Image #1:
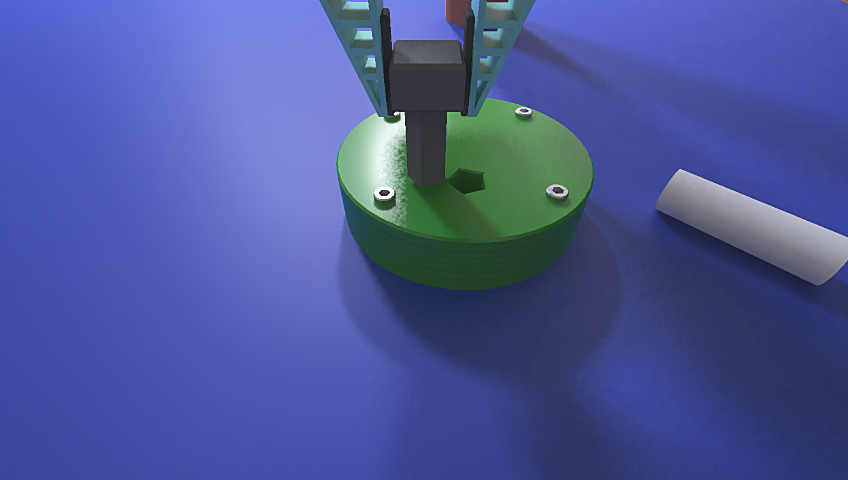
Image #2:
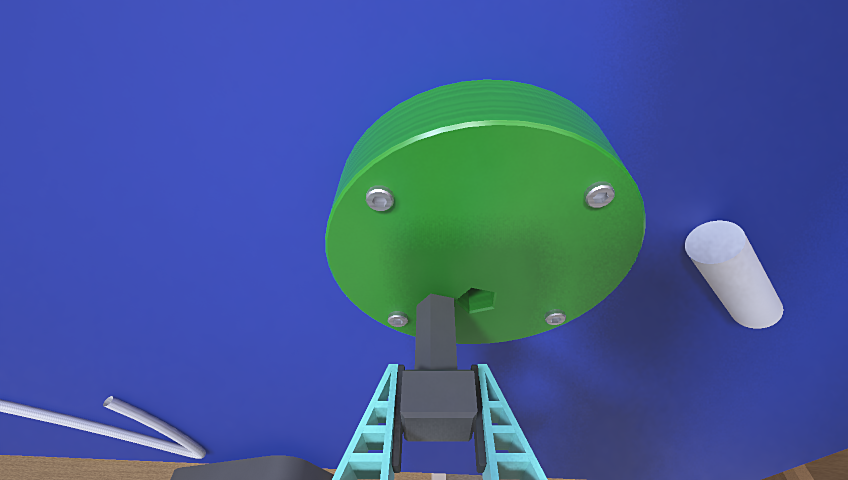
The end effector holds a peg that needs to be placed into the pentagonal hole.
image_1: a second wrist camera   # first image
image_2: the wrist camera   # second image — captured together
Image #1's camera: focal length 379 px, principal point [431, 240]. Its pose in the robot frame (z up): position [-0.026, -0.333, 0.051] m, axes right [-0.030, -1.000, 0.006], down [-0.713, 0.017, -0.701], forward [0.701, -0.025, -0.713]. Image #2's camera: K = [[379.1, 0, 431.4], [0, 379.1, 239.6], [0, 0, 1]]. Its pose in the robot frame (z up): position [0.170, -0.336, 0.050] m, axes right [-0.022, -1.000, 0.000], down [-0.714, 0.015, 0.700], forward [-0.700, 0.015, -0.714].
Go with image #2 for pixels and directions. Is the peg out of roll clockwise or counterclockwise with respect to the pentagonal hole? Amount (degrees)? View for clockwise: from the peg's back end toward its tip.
1° clockwise

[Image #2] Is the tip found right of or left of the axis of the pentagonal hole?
left

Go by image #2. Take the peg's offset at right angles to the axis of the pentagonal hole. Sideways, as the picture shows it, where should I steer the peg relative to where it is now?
Further right

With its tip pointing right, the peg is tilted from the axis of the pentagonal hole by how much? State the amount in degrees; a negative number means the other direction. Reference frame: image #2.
0

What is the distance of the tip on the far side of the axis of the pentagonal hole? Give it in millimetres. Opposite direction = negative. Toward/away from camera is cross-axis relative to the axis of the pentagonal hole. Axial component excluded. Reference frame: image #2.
-1

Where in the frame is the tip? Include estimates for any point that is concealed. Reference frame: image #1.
[427, 175]

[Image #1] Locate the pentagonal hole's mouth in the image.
[468, 180]

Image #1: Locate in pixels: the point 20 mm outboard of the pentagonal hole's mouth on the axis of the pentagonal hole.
[473, 122]

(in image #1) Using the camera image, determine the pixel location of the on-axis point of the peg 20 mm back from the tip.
[427, 116]

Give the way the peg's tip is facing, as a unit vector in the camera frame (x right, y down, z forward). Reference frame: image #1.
[-0.01, 0.70, 0.71]

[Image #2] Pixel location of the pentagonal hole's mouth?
[477, 301]

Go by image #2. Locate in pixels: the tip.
[436, 305]

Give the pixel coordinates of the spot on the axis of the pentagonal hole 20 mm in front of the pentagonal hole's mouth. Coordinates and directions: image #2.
[483, 359]

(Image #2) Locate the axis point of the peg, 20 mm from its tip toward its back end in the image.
[437, 364]

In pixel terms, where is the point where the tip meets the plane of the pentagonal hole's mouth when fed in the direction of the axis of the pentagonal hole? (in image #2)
[436, 300]

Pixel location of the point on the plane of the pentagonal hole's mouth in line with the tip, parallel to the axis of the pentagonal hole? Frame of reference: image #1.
[427, 180]
